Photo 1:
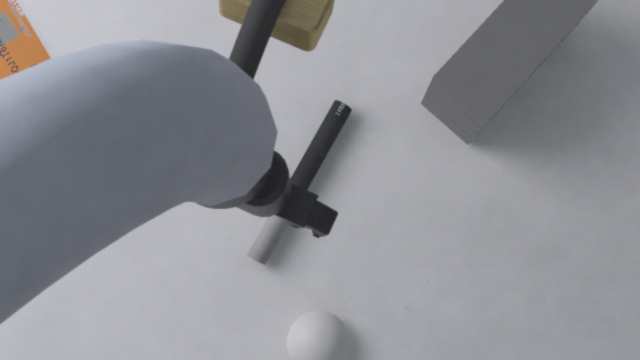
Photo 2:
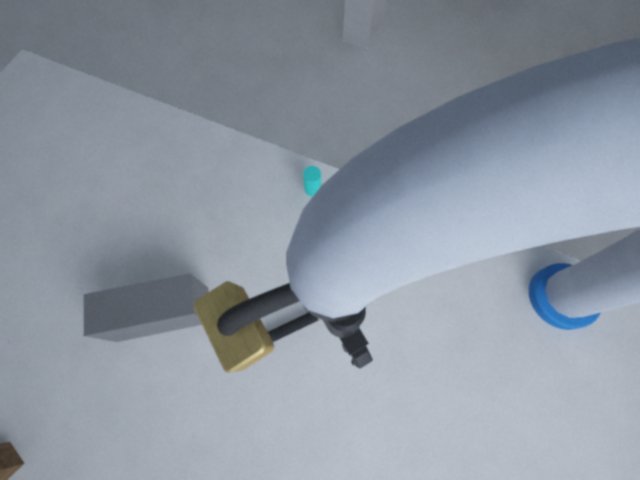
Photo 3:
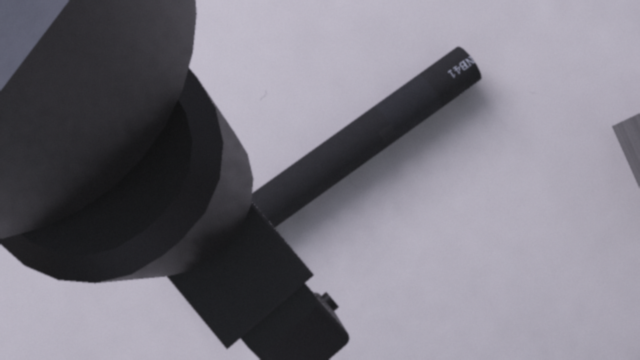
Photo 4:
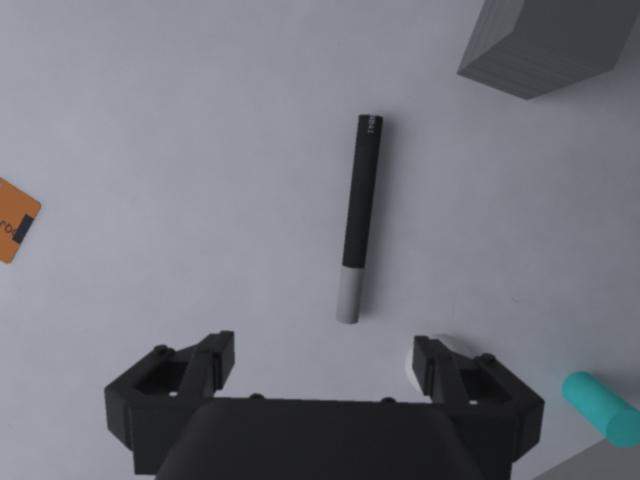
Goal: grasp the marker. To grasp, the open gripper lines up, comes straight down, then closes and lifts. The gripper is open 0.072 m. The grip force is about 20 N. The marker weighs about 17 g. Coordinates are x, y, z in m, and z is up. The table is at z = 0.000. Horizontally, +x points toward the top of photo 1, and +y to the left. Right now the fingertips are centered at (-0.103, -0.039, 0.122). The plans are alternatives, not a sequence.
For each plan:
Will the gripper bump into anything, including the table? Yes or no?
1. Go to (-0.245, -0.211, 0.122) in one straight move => No
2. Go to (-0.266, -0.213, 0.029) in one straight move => Yes
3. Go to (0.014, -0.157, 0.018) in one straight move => Yes
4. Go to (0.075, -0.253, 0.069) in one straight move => Yes
